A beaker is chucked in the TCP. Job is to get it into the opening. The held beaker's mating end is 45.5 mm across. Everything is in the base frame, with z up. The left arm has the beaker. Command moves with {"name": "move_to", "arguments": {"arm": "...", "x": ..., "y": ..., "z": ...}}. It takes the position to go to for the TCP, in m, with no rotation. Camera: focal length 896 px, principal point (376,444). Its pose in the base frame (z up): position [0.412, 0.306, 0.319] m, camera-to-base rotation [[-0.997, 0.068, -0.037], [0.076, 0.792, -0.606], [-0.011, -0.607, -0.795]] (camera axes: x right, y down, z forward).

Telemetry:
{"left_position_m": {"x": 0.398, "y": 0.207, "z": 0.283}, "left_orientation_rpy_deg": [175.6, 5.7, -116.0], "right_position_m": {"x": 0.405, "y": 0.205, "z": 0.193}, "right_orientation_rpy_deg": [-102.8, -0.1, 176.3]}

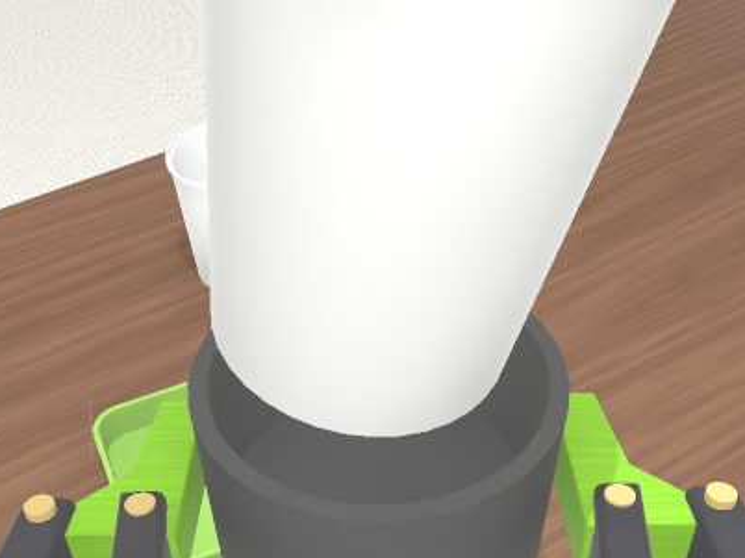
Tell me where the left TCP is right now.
{"x": 0.398, "y": 0.207, "z": 0.283}
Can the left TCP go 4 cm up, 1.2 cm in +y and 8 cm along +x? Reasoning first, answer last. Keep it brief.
Now at {"x": 0.398, "y": 0.207, "z": 0.283}
Move by {"x": 0.080, "y": 0.012, "z": 0.040}
x: 0.398 + 0.080 = 0.478
y: 0.207 + 0.012 = 0.219
z: 0.283 + 0.040 = 0.323
Final answer: {"name": "move_to", "arguments": {"arm": "left", "x": 0.478, "y": 0.219, "z": 0.323}}
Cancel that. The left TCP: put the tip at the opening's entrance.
{"name": "move_to", "arguments": {"arm": "left", "x": 0.396, "y": 0.209, "z": 0.272}}
